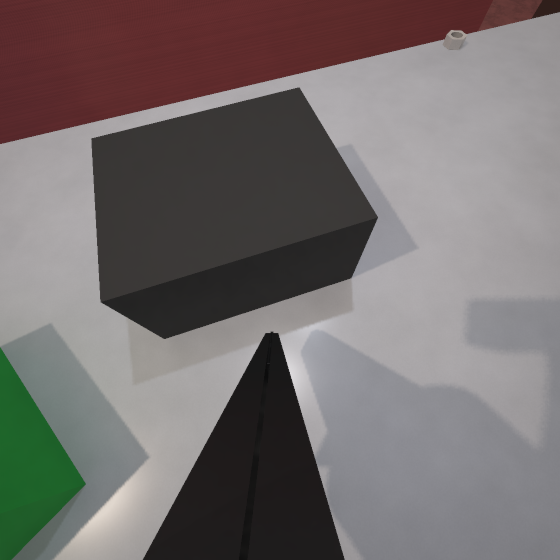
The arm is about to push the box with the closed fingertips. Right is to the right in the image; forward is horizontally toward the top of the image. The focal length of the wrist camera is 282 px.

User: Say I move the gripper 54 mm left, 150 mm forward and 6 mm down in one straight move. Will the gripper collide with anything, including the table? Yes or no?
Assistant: Yes

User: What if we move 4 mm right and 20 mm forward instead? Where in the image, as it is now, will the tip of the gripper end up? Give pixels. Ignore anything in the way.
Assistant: (280, 308)

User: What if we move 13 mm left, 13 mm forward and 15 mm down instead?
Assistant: (252, 329)

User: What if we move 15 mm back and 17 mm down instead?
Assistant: (274, 376)

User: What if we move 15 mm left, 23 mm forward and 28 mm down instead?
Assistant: (253, 318)
